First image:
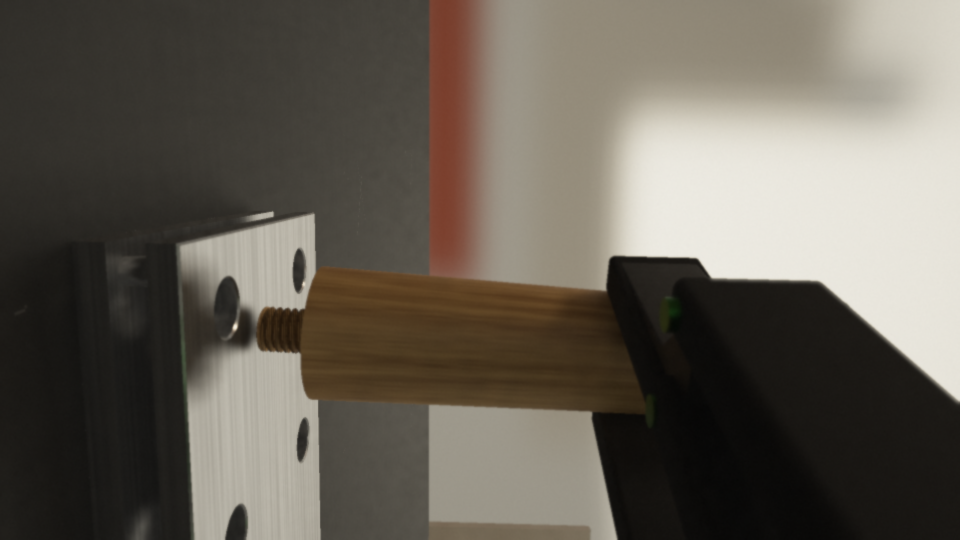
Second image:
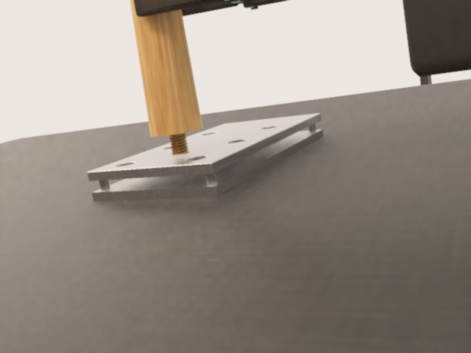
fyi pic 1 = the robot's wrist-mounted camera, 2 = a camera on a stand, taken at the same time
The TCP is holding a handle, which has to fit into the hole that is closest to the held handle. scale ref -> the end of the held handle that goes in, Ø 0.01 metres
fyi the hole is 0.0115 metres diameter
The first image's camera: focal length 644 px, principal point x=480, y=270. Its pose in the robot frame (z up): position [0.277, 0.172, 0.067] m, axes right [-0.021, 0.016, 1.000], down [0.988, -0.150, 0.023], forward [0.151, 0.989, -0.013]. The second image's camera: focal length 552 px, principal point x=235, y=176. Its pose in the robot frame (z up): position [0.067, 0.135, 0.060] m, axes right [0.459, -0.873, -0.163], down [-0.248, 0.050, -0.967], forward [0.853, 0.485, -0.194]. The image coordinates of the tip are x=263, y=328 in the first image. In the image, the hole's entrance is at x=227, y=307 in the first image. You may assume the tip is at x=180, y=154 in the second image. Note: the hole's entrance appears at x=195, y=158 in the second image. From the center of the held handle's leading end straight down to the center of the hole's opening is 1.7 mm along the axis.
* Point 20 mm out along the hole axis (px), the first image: x=332, y=310
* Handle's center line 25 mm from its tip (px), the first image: x=380, y=336
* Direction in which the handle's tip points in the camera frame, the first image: [-1.00, -0.07, 0.00]
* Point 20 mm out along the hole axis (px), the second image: x=188, y=120
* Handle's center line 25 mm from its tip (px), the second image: x=172, y=108
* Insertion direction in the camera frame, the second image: [0.16, 0.97, 0.19]
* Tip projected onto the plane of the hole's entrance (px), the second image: x=181, y=157
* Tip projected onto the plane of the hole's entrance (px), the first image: x=255, y=328
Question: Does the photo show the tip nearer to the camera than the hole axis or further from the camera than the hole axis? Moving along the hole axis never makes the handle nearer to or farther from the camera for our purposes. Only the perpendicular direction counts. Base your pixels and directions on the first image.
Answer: Further
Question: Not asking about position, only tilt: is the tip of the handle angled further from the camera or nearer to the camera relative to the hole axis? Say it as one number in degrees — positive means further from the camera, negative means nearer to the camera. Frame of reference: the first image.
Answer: -1
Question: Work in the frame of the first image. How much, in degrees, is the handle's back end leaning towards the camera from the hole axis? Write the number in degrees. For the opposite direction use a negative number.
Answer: -1
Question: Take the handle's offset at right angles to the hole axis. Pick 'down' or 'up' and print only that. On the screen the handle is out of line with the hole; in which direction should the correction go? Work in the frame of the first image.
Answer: up
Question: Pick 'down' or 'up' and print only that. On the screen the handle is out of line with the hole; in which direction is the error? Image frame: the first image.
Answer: down
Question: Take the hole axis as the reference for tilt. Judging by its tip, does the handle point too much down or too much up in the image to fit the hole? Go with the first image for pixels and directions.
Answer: up
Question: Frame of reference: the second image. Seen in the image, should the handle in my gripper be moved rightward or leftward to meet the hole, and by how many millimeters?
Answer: Rightward, 7.4 mm
